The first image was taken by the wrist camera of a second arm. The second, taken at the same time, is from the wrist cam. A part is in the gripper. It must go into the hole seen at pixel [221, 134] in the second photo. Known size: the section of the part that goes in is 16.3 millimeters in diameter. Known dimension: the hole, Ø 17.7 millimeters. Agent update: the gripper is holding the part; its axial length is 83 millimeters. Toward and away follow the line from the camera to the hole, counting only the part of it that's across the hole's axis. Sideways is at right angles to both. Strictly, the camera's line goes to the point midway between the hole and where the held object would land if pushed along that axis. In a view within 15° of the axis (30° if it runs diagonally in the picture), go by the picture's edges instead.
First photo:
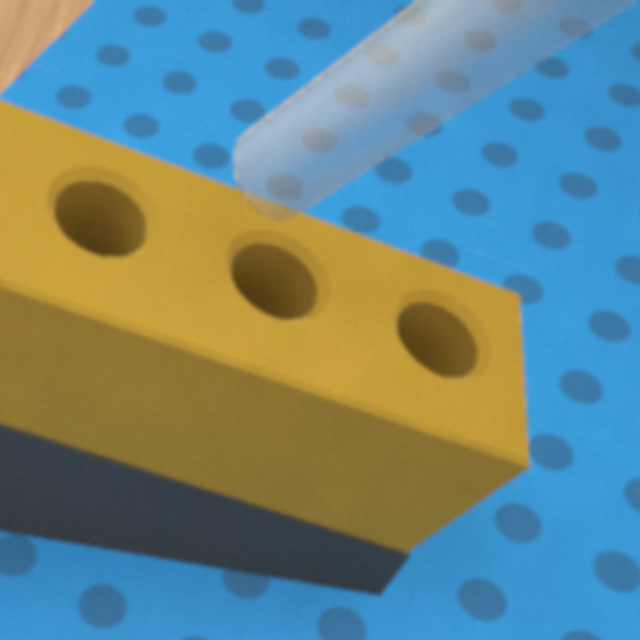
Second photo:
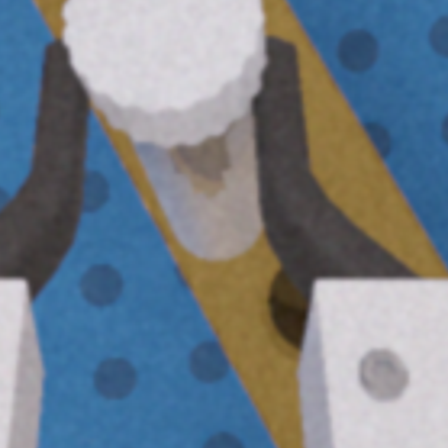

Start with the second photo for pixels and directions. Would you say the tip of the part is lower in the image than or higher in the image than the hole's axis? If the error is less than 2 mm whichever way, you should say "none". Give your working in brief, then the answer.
Tip at (217, 211), hole at (221, 134)
Gap along the axis ≈ 12.6 mm
Pushed straight in, it lands at (217, 202)
Its miss has a component of 67.2 px toward the bottom of the picture
Scale that way ≈ 5.58 px/mm
Offset = 67.2 / 5.58 = 12.0 mm
=> lower

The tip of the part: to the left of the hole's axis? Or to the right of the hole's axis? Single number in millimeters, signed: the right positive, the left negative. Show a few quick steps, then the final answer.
Tip at (217, 211), hole at (221, 134)
Gap along the axis ≈ 12.6 mm
Pushed straight in, it lands at (217, 202)
Its miss has a component of 3.9 px to the left
Scale that way ≈ 5.38 px/mm
Offset = 3.9 / 5.38 = 0.7 mm
=> -0.7

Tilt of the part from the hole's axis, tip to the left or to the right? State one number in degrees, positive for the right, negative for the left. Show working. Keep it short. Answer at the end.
Tip at (217, 211)
50 mm back along its center line: (191, 119)
If it were straight, that would be at (214, 267)
The difference has a component of 23.4 px to the left
At about 7.88 px/mm, that's 23.4 / 7.88 = 3.0 mm
Its back end leans asin(3.0 / 50) = 3° that way, so its tip points to the right
=> 3

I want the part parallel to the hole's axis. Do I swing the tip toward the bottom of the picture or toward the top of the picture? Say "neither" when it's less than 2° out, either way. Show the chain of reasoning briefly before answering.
Tip at (217, 211)
50 mm back along its center line: (191, 119)
If it were straight, that would be at (214, 267)
The difference has a component of 145.2 px toward the top of the picture
At about 8.2 px/mm, that's 145.2 / 8.2 = 17.7 mm
Its back end leans asin(17.7 / 50) = 21° that way, so its tip points toward the bottom of the picture
=> up
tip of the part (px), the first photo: (264, 178)
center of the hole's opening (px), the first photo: (279, 274)
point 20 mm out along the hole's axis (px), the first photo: (336, 193)
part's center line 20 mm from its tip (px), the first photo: (357, 113)
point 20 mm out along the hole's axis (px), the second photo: (220, 142)
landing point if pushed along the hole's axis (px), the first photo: (232, 230)

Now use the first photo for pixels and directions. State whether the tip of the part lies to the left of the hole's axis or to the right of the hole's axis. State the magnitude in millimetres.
11.7 mm left

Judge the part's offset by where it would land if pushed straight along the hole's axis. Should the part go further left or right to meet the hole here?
right
